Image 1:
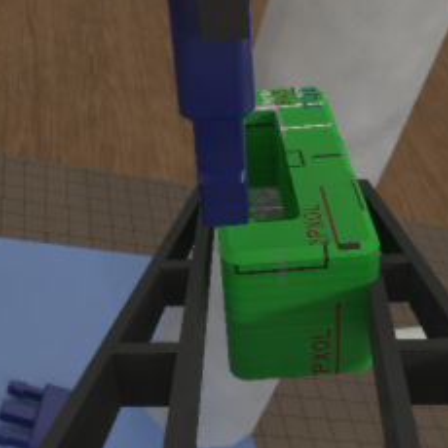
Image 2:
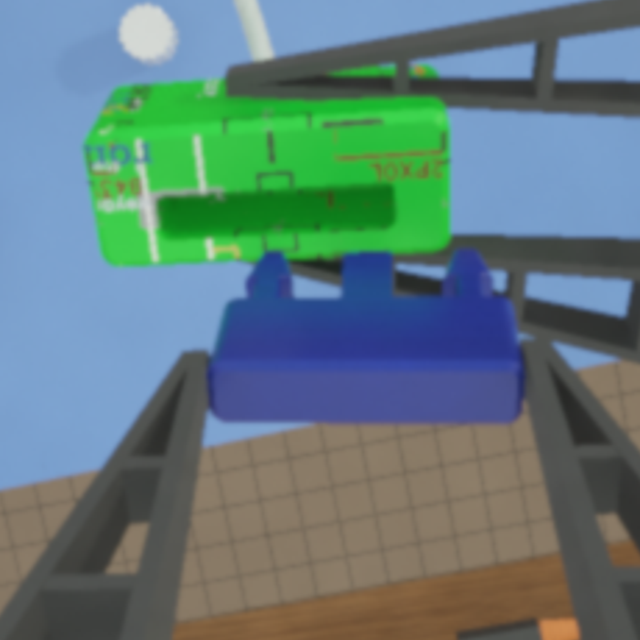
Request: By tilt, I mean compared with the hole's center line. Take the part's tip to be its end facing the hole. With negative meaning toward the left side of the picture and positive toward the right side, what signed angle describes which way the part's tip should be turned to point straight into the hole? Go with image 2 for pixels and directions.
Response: -1.8°
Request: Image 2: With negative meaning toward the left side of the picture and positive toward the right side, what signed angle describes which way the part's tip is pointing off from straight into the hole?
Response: +1.8°
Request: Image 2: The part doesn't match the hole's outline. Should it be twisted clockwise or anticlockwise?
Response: anticlockwise
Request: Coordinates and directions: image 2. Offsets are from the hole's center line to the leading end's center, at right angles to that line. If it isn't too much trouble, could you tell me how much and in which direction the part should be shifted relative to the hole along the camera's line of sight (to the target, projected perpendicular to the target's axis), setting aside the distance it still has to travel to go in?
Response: 6 mm toward the camera
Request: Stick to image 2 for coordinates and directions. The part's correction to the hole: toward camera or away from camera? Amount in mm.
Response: Toward camera, 6 mm.
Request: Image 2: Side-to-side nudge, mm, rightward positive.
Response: -15 mm
